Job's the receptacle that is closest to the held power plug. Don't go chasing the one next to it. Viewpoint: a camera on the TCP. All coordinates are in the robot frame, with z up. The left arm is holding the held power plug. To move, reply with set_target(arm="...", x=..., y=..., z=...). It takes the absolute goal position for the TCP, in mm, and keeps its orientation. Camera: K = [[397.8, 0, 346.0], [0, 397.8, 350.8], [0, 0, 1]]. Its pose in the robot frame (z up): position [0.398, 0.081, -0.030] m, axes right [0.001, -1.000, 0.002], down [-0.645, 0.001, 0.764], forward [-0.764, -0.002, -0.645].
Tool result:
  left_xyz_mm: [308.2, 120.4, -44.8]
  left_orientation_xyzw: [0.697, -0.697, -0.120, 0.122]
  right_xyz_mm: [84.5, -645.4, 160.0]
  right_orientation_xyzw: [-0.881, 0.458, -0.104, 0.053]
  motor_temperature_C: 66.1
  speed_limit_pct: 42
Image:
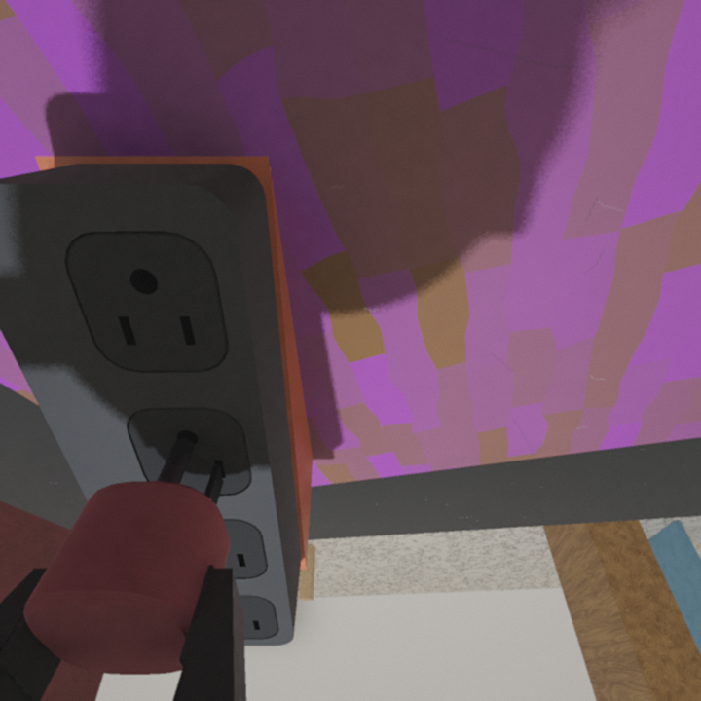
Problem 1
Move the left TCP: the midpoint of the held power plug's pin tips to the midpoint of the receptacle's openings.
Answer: set_target(arm="left", x=307.6, y=120.5, z=-46.4)
